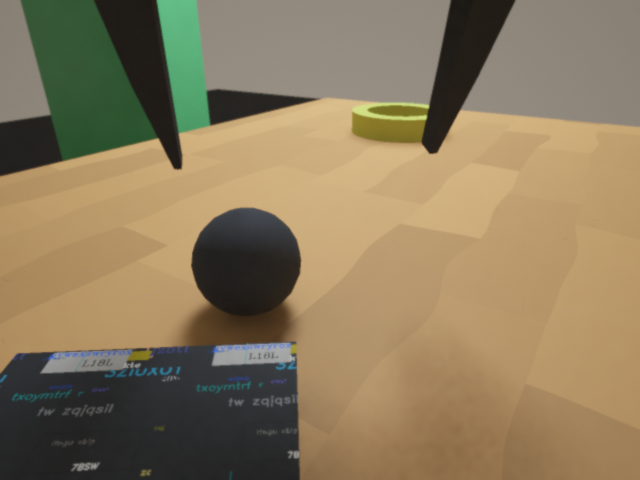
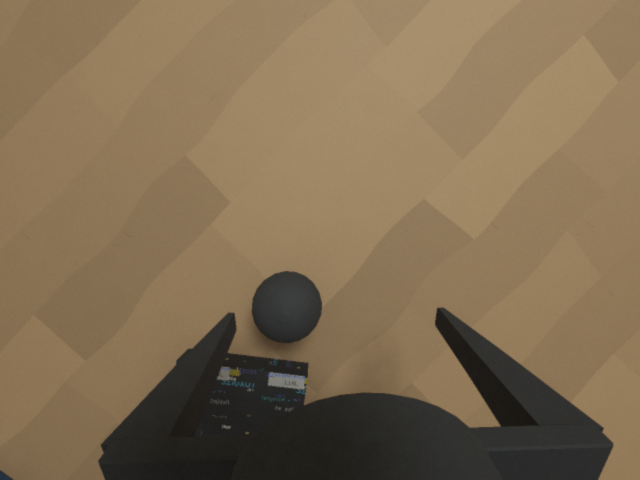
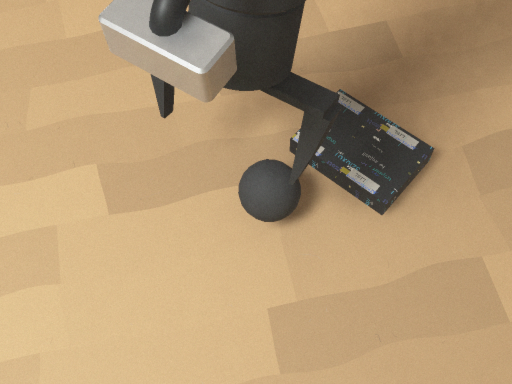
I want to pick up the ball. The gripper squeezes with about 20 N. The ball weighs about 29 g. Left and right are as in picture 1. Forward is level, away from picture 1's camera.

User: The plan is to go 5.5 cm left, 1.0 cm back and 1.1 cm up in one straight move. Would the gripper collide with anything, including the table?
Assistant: No
